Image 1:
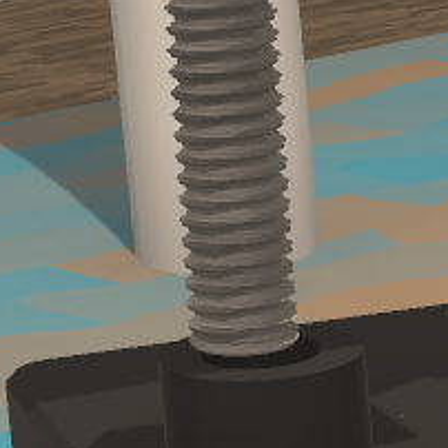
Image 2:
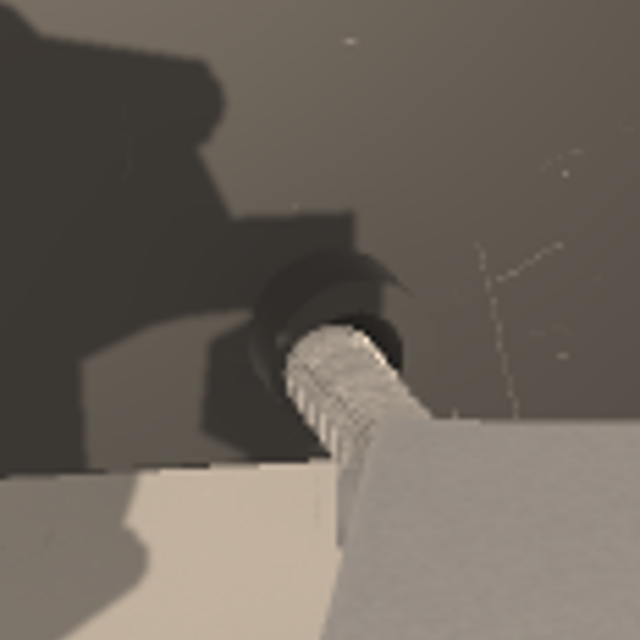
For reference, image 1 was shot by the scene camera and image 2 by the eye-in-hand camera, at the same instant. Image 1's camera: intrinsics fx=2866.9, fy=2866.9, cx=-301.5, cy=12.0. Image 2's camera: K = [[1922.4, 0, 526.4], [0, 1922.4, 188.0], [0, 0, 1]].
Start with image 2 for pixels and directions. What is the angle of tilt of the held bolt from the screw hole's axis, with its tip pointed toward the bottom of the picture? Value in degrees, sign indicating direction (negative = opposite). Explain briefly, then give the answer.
Tip at [329, 368]
10 mm back along its center line: [358, 406]
If it were straight, that would be at [358, 407]
The difference has a component of 1.5 px toward the top of the picture
At about 9.11 px/mm, that's 1.5 / 9.11 = 0.2 mm
Its back end leans asin(0.2 / 10) = 1° that way, so its tip points toward the bottom of the picture
Answer: 1

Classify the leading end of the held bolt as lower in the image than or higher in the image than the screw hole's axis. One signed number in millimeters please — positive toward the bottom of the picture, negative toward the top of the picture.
0.2

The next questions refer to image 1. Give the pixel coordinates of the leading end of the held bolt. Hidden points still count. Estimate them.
[244, 342]

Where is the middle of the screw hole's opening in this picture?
[260, 351]

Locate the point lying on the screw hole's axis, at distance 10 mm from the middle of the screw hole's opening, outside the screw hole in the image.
[250, 241]

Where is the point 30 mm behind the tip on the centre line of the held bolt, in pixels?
[220, 10]

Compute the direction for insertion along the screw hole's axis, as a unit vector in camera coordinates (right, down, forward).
[0.11, 0.98, 0.14]

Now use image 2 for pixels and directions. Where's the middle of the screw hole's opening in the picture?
[354, 361]

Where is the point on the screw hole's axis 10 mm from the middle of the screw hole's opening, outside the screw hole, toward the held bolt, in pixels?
[384, 400]

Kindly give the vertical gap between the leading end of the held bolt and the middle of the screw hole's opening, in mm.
0.2 mm

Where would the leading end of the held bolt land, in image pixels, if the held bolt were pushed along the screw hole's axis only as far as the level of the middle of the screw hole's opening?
[328, 367]

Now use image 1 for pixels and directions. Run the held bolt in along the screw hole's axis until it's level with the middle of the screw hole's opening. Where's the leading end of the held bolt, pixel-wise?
[244, 344]
